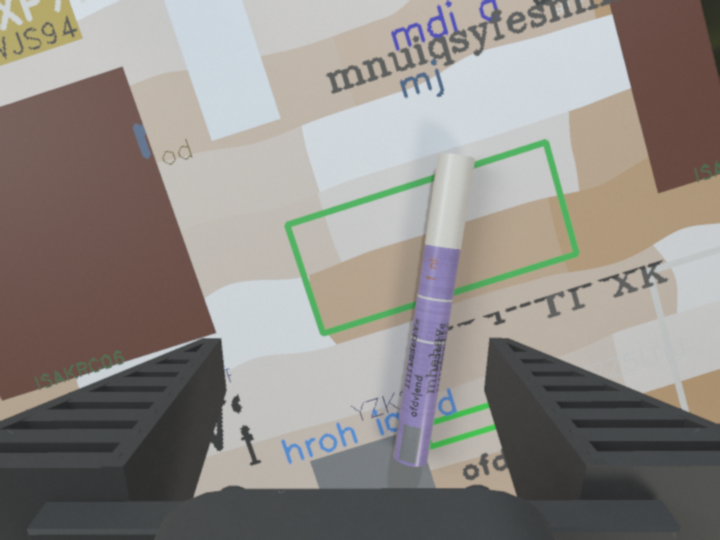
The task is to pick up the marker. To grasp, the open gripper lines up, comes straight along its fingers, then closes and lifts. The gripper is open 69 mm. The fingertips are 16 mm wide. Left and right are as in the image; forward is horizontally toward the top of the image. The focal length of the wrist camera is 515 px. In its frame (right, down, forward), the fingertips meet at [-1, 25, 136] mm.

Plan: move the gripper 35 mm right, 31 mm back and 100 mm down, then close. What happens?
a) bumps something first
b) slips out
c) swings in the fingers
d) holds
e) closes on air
d

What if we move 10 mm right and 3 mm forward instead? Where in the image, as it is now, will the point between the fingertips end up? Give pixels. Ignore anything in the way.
[394, 351]

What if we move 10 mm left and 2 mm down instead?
[317, 362]

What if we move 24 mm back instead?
[355, 451]

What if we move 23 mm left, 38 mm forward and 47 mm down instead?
[288, 219]
